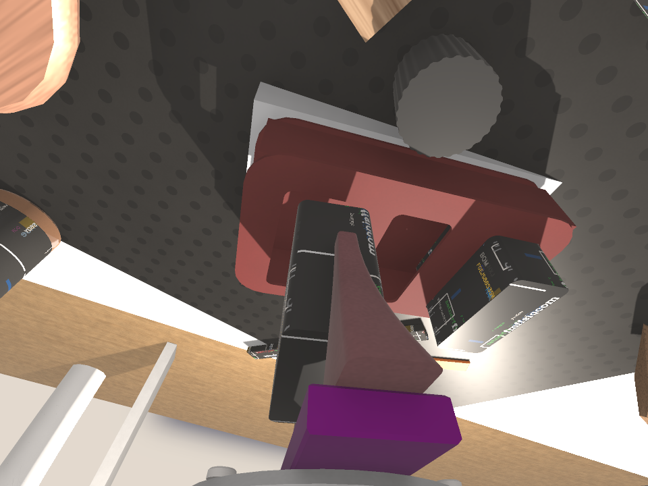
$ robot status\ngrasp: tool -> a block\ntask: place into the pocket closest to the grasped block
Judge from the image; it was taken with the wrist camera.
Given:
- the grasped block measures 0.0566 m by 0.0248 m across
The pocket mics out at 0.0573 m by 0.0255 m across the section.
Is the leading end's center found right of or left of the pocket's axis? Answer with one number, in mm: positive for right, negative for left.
7.5

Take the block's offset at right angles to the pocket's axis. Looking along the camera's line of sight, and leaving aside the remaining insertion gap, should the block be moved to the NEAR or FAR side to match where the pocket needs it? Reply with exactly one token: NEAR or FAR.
FAR

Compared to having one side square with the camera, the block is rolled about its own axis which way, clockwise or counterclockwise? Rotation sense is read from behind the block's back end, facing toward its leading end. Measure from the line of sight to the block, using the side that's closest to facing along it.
clockwise

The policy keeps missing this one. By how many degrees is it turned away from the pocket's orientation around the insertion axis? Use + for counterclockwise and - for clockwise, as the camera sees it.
5°

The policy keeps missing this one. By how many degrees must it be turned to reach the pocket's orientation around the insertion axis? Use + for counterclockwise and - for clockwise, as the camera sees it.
-5°

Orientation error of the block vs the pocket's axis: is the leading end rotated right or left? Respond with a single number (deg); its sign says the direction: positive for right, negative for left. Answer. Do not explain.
1

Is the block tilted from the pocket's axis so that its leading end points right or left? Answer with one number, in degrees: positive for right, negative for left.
1

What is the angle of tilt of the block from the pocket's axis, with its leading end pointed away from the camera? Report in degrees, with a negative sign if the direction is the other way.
4

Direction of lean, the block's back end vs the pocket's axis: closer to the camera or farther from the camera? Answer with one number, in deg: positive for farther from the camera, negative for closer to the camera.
-4
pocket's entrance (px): (303, 248)
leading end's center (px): (321, 262)
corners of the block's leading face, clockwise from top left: (299, 198), (372, 209), (337, 308), (283, 302)
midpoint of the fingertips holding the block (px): (325, 306)
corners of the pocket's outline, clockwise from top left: (285, 188), (354, 203), (316, 291), (265, 283)
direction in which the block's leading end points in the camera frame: [0.01, -0.67, 0.75]
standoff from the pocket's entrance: 10.4 mm
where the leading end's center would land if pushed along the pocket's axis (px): (321, 243)
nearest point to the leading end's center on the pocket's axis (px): (302, 267)
